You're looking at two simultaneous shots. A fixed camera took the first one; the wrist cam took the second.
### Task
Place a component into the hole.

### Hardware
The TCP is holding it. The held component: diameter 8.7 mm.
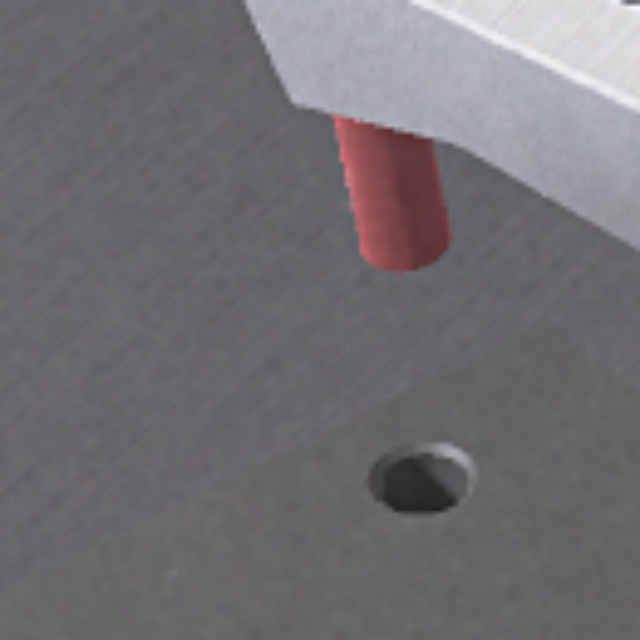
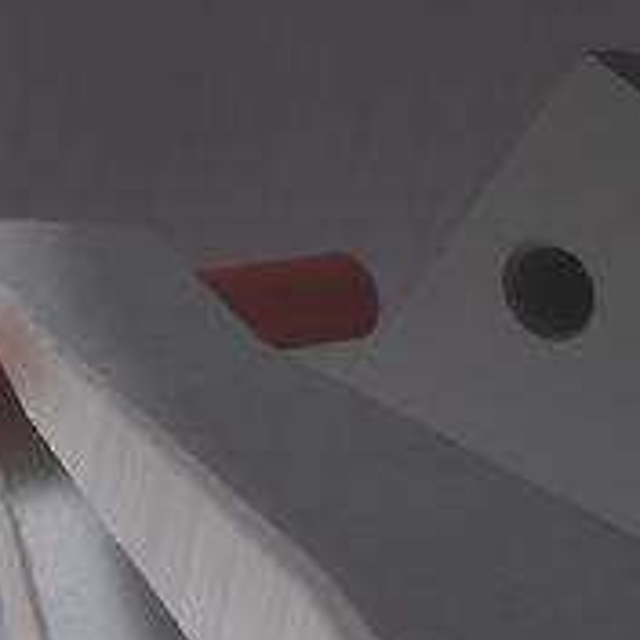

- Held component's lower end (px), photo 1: [406, 240]
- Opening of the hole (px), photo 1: [422, 478]
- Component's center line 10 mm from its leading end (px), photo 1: [390, 162]
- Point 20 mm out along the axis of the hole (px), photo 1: [403, 322]
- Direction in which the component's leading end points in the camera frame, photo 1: [0.08, 0.62, 0.78]
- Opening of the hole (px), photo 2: [548, 289]
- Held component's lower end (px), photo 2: [344, 295]
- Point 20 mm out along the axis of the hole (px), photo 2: [410, 295]
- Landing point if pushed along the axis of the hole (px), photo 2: [558, 287]
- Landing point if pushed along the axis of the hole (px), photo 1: [434, 477]
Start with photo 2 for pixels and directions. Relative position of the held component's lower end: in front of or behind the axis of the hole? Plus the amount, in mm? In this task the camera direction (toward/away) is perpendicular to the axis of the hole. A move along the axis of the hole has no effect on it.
In front, 1.2 mm
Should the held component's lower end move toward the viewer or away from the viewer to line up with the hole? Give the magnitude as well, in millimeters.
Away, 1.2 mm
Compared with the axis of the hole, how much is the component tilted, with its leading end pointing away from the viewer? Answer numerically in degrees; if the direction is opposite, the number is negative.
-3
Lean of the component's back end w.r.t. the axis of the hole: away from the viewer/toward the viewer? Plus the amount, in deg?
Away, 3 degrees
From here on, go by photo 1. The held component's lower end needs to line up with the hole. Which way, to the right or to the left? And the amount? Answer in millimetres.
Left, 1.2 mm
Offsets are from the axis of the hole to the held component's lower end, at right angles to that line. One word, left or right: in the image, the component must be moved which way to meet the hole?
left
